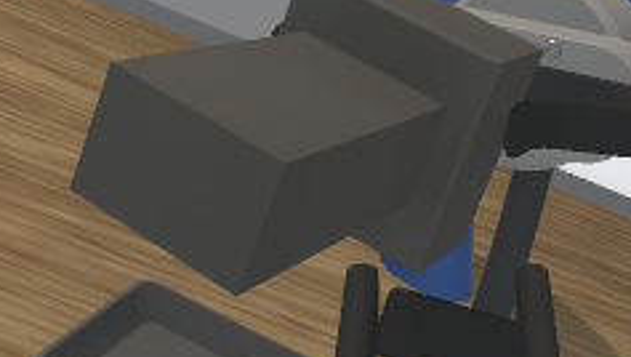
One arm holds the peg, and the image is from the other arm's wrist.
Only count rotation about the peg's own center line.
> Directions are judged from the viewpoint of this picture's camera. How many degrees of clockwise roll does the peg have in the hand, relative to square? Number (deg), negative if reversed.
+13
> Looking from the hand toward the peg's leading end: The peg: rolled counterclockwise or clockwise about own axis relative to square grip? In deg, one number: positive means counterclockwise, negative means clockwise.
+13
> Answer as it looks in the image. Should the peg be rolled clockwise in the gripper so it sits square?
no
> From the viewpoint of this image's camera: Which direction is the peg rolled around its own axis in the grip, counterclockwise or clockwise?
clockwise
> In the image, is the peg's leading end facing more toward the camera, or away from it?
toward
